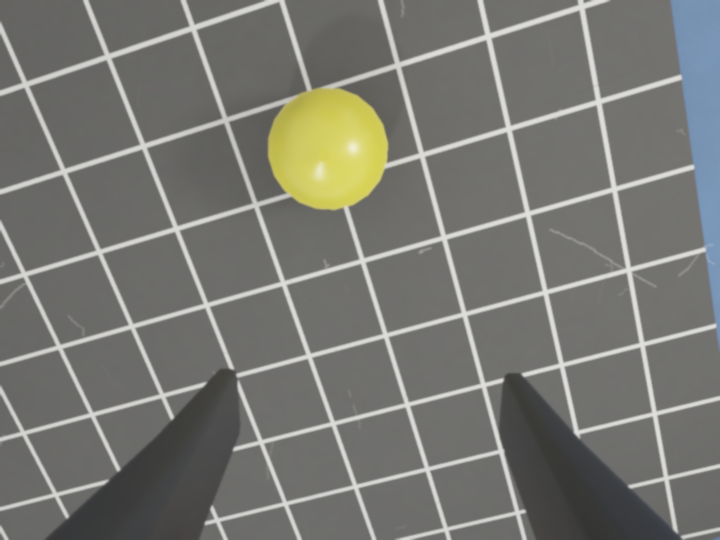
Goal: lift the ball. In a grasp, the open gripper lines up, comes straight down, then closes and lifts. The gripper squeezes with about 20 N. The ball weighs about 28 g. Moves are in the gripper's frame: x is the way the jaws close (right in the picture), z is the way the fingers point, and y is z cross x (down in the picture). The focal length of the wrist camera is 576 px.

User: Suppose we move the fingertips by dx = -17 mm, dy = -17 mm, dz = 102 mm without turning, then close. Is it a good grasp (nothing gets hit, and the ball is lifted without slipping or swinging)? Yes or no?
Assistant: No

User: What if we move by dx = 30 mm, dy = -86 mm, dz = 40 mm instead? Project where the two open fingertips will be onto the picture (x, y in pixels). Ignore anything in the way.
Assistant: (380, 3) and (617, 4)
